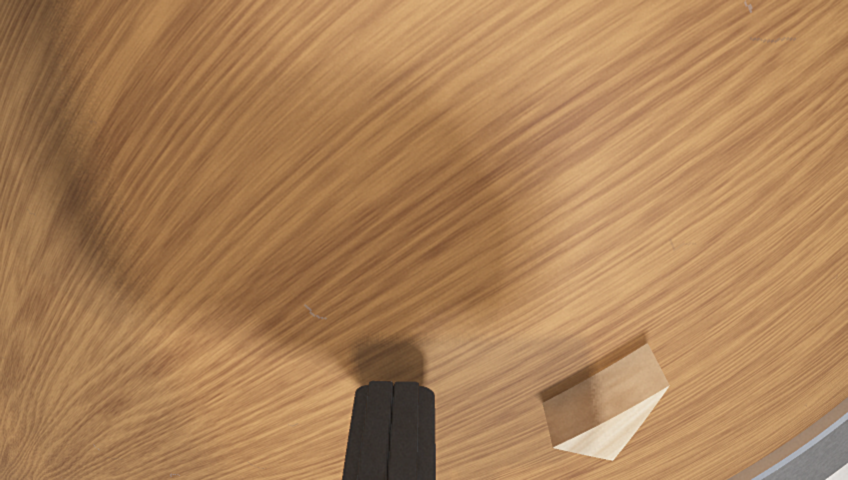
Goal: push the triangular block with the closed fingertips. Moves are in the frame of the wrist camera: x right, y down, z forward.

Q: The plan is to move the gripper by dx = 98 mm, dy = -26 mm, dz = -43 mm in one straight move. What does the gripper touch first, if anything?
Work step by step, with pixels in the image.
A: Path of the gripper's tip: [395, 405] to [754, 342]
Height above the table: 13 mm to 36 mm
Nothing is in the way.
Answer: Nothing
